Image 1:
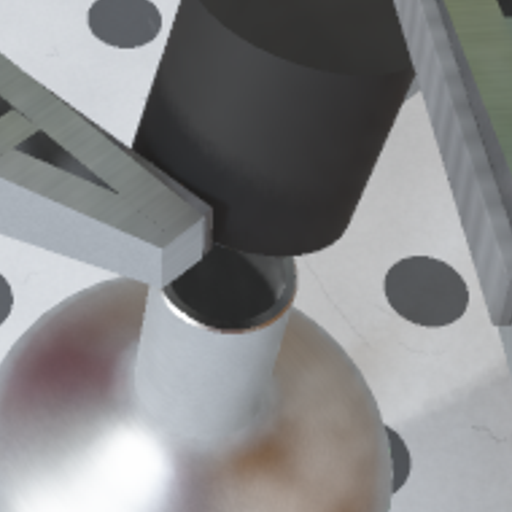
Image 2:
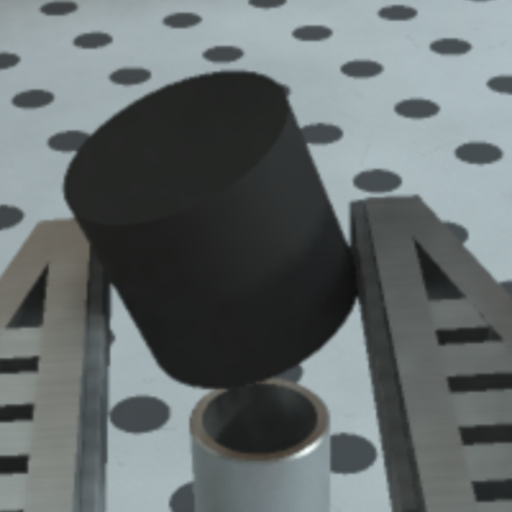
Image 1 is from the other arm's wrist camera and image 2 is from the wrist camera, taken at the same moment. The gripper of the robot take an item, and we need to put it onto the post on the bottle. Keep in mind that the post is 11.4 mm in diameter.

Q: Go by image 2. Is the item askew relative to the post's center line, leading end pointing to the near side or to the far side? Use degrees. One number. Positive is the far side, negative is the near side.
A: +5

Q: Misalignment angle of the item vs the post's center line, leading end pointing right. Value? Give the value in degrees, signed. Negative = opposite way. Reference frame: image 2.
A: +19

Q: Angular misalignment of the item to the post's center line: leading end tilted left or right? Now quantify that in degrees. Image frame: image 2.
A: 19° right

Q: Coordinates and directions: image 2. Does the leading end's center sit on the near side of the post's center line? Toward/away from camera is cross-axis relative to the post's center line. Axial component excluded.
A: Yes

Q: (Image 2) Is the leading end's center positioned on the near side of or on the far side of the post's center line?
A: Near side

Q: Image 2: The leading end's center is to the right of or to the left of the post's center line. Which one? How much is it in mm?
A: 0.1 mm left
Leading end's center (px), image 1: (239, 183)
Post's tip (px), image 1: (226, 270)
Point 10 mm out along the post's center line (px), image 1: (243, 196)
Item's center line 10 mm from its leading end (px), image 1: (282, 73)
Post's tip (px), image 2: (259, 417)
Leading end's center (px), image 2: (255, 311)
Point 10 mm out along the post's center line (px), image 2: (256, 314)
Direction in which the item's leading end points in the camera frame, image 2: [0.38, 0.68, 0.63]
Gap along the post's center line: 10.7 mm
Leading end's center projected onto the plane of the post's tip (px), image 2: (258, 423)
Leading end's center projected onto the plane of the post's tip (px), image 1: (220, 263)
